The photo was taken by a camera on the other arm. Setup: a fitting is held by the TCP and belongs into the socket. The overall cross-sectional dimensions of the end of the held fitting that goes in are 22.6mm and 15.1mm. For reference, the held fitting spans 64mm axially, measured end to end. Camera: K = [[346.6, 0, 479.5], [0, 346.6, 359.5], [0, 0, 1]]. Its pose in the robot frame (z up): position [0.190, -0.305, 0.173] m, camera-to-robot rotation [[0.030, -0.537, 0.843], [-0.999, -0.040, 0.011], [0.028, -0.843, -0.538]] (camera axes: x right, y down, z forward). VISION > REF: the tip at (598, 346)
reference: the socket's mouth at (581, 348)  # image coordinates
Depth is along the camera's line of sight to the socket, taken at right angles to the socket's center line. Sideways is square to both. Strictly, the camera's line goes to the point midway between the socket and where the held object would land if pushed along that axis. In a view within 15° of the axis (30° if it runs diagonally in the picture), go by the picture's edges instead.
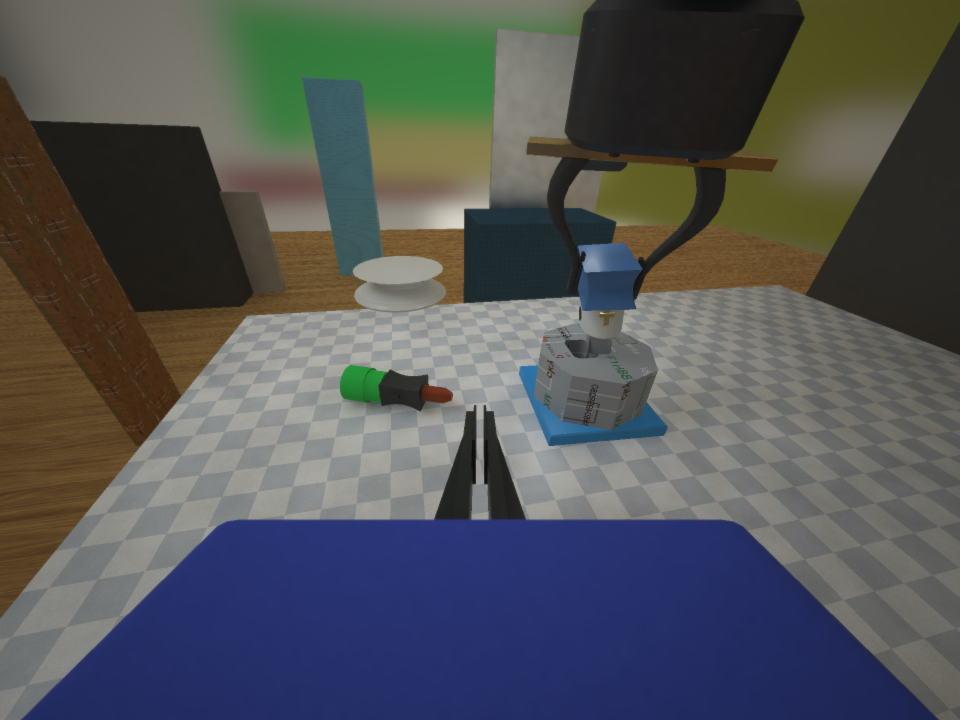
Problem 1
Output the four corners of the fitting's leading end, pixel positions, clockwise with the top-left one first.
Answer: (586, 338), (606, 338), (611, 354), (589, 354)
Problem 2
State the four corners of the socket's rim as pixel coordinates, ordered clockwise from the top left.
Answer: (562, 340), (585, 339), (600, 357), (575, 359)
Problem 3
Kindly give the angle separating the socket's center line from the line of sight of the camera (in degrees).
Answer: 61
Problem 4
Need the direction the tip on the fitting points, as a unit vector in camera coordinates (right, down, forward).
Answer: [0.10, 0.83, 0.54]
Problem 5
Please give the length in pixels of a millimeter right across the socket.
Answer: 1.5
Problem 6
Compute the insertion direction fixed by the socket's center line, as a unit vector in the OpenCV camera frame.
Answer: [-0.03, 0.84, 0.54]
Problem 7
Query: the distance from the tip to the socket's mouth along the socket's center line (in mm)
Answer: 2.7
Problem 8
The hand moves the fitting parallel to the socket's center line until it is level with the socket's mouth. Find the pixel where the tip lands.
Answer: (597, 349)
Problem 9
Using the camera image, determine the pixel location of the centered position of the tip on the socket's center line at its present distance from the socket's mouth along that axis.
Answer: (581, 345)
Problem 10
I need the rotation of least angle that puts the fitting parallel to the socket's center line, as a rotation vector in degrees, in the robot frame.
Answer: [8, 1, 0]
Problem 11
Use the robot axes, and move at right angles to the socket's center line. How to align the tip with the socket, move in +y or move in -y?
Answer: +y
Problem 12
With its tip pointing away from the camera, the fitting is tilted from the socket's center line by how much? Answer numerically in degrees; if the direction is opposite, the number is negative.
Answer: 3
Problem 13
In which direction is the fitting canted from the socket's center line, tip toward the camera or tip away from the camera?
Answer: away
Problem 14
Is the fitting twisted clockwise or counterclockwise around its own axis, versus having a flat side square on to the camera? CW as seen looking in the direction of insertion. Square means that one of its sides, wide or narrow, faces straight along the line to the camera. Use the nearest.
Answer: counterclockwise
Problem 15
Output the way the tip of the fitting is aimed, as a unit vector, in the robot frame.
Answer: [0.01, -0.13, -0.99]
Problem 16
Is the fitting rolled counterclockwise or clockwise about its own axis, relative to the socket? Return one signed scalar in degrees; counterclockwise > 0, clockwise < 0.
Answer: -17
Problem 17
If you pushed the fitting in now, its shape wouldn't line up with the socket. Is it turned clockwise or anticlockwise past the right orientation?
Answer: It's turned clockwise past it.
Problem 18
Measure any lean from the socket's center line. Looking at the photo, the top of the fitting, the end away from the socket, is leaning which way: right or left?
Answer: left
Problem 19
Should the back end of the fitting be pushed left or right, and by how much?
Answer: Right, 7°
